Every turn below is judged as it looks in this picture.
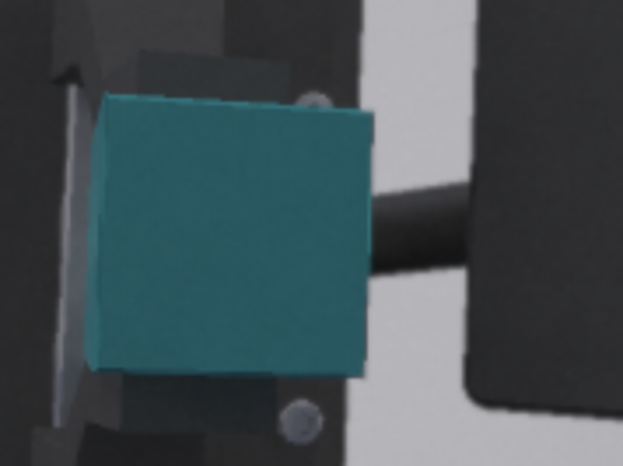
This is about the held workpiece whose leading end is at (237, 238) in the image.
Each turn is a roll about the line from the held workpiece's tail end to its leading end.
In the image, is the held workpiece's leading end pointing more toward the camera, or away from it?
Toward
